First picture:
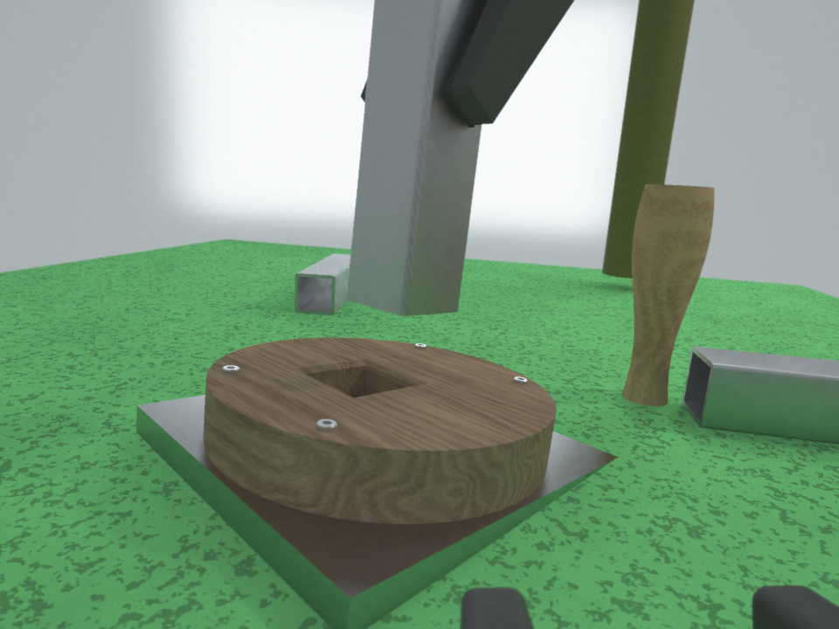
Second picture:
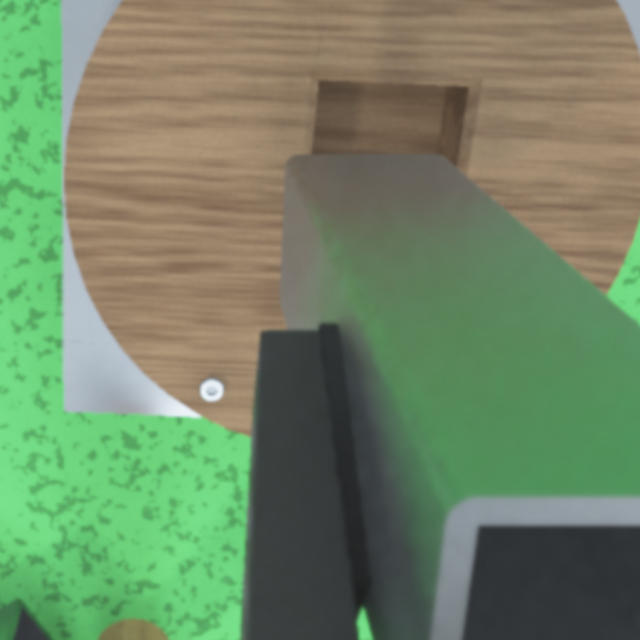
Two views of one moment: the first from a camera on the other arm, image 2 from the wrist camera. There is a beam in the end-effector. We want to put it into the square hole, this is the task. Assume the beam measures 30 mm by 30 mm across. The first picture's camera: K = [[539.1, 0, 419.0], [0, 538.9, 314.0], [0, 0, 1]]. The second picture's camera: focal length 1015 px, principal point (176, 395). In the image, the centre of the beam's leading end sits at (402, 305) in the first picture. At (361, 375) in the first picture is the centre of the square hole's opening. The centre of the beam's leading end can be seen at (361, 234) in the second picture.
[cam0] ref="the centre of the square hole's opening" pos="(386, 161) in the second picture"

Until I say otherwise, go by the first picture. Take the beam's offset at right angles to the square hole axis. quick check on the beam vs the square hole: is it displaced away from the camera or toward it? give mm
toward the camera, 0.9 mm
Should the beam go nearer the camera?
No
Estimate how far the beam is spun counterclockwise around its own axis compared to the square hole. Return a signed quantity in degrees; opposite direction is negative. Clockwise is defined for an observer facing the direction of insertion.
2.4
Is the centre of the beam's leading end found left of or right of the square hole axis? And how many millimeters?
right, 12.2 mm
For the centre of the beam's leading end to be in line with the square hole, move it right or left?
left
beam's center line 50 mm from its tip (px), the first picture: (418, 164)
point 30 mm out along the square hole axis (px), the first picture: (369, 296)
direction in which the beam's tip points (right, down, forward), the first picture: [-0.11, 0.98, 0.17]
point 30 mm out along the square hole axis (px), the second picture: (416, 194)
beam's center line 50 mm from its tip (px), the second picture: (417, 328)
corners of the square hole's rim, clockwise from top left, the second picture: (320, 81), (471, 87), (448, 236), (305, 230)
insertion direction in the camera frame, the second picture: [0.00, -0.42, 0.91]
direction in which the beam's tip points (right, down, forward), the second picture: [0.00, -0.42, 0.91]
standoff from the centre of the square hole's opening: 28.0 mm
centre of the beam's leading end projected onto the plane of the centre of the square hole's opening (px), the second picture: (339, 198)
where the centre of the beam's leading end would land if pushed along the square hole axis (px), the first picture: (394, 379)
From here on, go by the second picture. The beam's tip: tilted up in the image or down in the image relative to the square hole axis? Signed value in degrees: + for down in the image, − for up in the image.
0.0
